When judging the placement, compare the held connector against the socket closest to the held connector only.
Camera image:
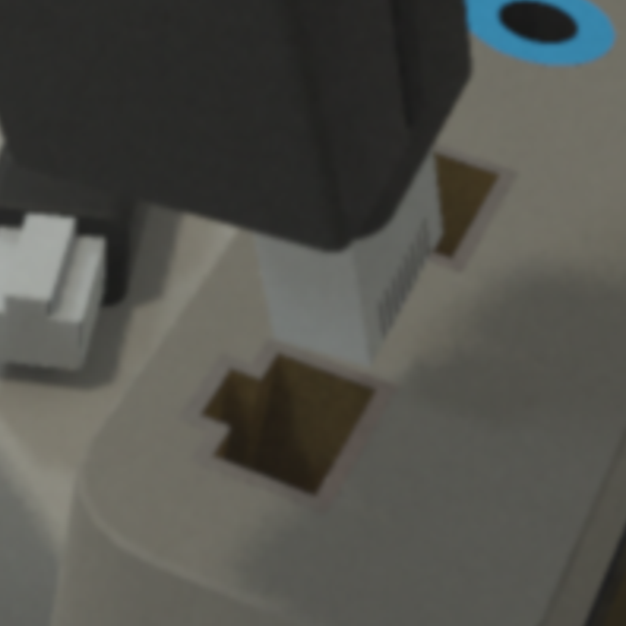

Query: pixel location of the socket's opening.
[296, 422]

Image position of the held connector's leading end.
[359, 287]

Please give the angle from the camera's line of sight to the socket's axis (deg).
49°

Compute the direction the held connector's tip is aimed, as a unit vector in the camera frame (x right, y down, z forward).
[0.20, 0.68, 0.71]

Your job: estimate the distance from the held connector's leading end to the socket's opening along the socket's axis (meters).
0.0119 m

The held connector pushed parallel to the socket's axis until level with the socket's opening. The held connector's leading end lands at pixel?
[327, 426]

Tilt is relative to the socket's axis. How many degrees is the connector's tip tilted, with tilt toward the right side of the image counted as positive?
14°

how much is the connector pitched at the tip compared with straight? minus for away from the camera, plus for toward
-15°

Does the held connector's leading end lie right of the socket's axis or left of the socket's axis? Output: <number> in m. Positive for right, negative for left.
0.0021

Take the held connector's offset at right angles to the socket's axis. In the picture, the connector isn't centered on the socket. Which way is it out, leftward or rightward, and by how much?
Rightward, 2.1 mm
